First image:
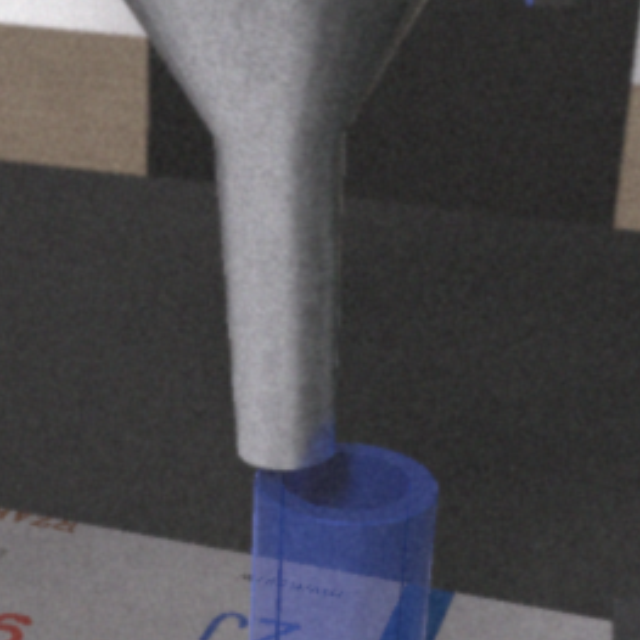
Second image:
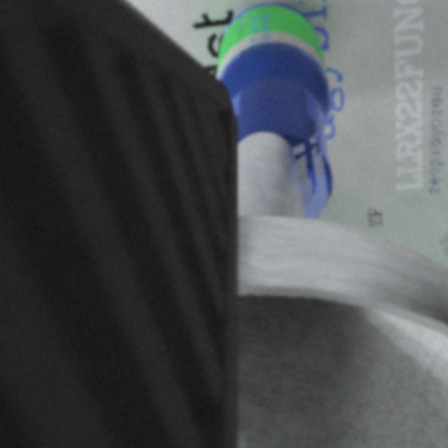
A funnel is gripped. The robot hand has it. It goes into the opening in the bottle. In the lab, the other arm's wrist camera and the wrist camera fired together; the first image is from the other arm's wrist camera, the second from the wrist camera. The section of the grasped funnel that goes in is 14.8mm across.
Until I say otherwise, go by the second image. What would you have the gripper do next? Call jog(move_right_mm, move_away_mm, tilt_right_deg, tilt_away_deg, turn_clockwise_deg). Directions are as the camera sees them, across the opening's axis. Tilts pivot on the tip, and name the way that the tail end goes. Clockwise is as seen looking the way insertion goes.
jog(2.2, 7.3, 1, 4, 0)
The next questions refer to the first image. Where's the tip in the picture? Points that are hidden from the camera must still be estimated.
(286, 449)
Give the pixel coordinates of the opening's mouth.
(346, 480)
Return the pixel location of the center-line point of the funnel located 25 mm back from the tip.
(282, 252)
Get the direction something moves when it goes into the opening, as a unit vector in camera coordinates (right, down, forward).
[-0.06, 0.92, 0.38]
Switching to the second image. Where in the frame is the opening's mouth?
(276, 186)
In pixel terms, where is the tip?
(264, 162)
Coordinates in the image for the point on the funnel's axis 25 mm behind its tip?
(263, 227)
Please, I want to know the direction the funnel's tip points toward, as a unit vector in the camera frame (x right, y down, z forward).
[0.01, -0.54, 0.84]
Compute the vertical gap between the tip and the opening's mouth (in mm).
4
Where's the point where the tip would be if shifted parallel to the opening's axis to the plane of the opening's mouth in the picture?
(264, 153)
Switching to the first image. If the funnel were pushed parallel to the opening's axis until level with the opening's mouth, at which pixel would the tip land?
(285, 475)
